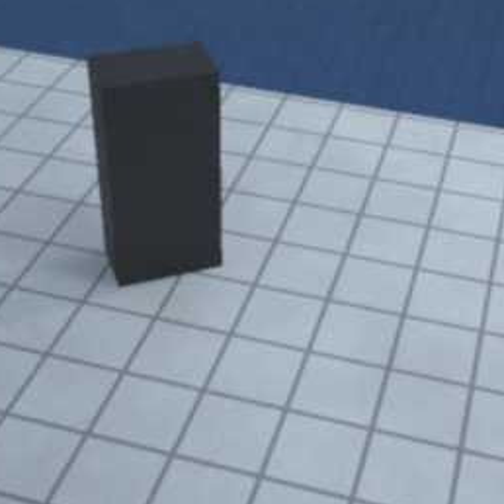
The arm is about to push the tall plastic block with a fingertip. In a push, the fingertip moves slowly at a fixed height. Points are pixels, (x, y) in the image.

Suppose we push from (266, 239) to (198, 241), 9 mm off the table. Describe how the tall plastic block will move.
It slides along with almost no turn.

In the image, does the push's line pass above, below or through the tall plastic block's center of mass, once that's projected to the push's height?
Through it

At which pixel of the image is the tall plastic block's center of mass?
(158, 167)

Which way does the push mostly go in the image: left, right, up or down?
left
